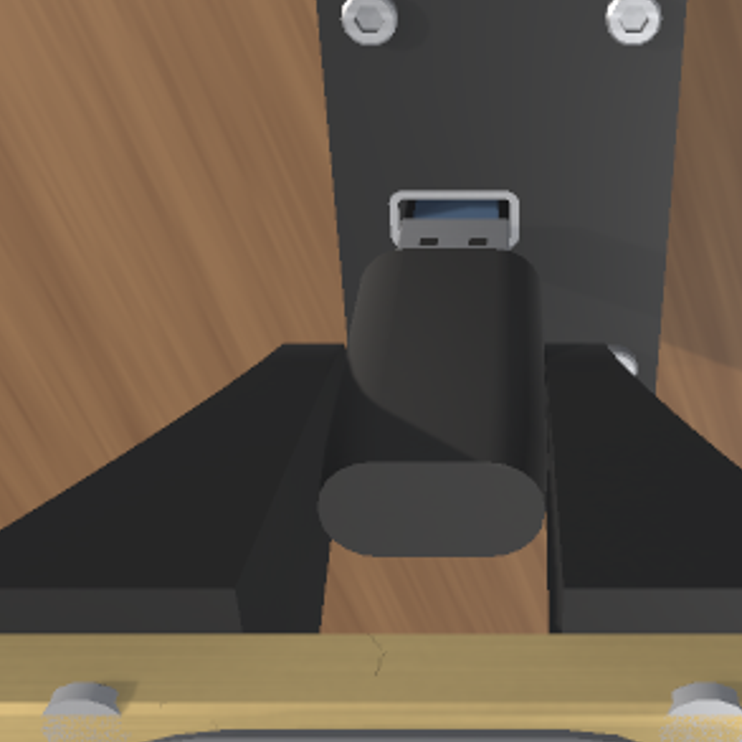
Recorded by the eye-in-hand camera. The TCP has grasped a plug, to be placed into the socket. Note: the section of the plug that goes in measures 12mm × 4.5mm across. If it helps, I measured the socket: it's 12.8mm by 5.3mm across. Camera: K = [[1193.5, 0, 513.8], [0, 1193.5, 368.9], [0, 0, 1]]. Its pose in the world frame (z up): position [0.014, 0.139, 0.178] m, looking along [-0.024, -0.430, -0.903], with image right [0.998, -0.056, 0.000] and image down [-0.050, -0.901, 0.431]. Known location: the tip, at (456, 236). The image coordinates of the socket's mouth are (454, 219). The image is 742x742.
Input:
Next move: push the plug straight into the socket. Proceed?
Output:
Yes. It's lined up and straight, so guide it straight in.
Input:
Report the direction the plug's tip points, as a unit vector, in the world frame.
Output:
[0.01, 0.14, -0.99]
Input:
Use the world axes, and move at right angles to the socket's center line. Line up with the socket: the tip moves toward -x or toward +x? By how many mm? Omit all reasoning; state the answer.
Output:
-x, 0.3 mm
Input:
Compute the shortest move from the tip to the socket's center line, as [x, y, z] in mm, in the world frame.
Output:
[-0.3, 0.2, 0.0]
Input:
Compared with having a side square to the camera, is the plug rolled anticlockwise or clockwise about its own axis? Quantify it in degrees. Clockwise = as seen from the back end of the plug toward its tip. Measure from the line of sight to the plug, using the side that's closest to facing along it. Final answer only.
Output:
Anticlockwise, 6°
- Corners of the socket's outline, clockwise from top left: (397, 198), (510, 198), (510, 240), (400, 240)
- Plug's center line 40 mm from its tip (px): (436, 455)
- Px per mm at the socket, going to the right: 8.7
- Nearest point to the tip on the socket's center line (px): (453, 234)
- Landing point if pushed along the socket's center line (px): (457, 221)
